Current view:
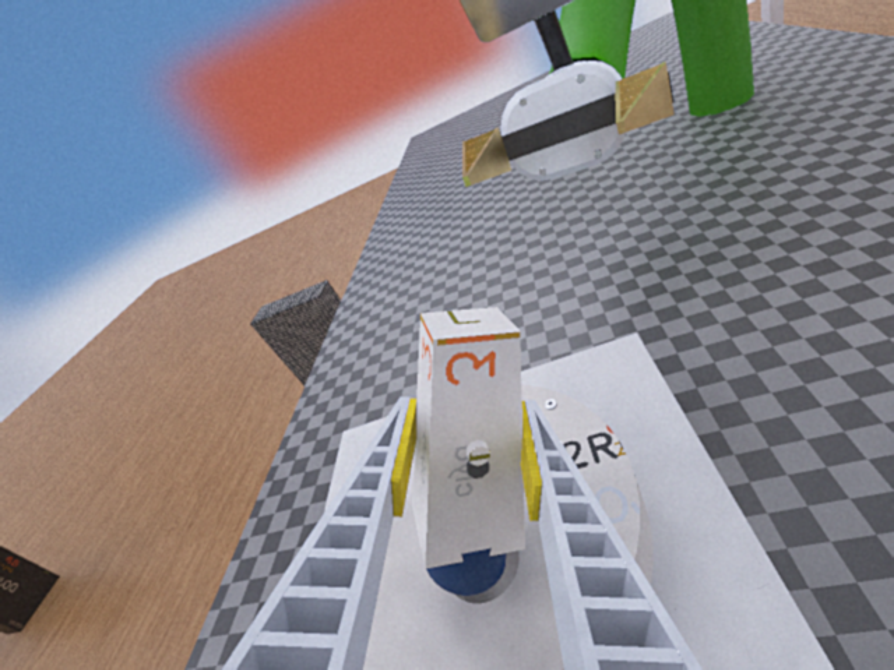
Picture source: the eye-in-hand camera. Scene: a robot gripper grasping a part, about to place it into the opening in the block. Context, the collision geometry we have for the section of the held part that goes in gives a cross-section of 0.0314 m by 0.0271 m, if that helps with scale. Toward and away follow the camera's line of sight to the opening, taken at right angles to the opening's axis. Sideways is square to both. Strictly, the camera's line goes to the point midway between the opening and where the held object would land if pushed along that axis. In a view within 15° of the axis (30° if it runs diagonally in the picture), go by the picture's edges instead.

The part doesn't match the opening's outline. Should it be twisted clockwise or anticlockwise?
clockwise
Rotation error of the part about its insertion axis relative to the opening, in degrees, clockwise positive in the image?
-15.2
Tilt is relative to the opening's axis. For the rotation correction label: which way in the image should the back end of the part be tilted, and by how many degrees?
Left, 27.5°
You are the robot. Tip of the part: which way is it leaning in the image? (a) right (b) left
b
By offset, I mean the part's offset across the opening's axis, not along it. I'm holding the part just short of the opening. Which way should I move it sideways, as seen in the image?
Right.
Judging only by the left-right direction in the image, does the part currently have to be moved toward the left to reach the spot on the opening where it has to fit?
No
